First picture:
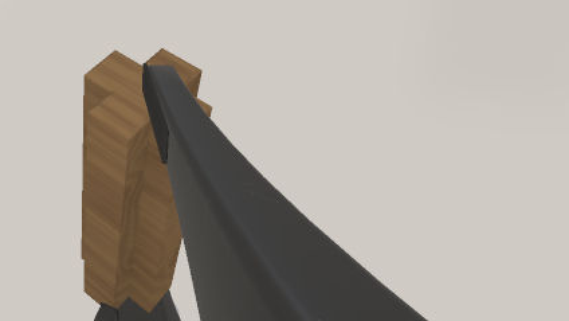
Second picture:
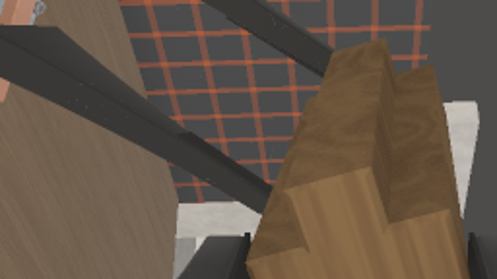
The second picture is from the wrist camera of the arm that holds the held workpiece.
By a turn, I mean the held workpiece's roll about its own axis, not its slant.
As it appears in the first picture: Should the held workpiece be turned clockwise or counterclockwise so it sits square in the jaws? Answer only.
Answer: Counterclockwise
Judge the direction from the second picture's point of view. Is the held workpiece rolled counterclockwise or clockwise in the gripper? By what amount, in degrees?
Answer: Counterclockwise, 16°
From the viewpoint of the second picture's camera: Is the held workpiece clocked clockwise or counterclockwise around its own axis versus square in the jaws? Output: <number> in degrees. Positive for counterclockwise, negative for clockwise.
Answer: 16
